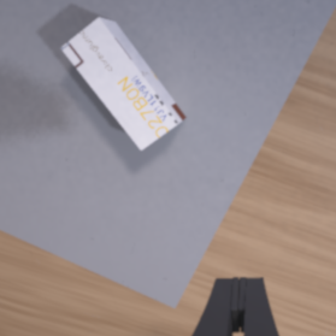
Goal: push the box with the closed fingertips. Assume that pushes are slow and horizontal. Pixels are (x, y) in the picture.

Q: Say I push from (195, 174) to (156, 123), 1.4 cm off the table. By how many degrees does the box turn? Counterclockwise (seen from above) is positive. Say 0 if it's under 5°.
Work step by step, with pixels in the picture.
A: In the picture, it goes mostly up.
The center of mass is at (128, 85).
The push's line passes through the center of mass.
Pushing up, through the center of mass, slides it with almost no turn.
Answer: 0
